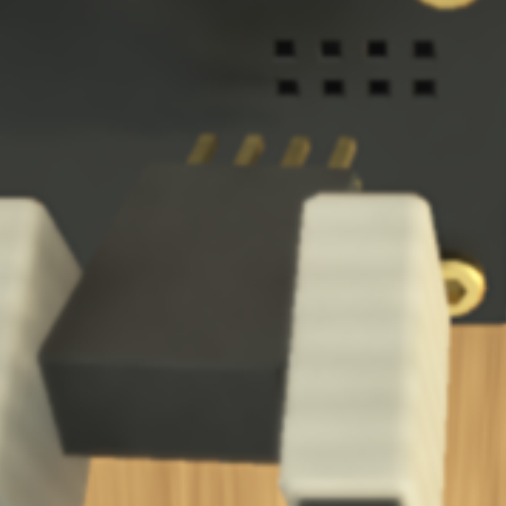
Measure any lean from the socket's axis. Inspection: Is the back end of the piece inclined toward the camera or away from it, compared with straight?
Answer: The back end is inclined 4° toward the camera.

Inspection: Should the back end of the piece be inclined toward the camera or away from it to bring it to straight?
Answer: The back end should be inclined 4° away from the camera.

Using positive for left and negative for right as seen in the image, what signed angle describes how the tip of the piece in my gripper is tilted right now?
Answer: -10°

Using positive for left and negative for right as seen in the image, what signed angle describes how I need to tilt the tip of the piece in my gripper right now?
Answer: 10°

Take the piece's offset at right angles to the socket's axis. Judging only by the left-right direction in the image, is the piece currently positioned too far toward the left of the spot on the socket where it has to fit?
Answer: Yes

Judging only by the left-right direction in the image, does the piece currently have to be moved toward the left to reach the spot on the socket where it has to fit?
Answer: No

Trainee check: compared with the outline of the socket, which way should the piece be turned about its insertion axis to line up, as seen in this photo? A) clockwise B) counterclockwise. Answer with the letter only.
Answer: A

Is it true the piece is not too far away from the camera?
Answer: No
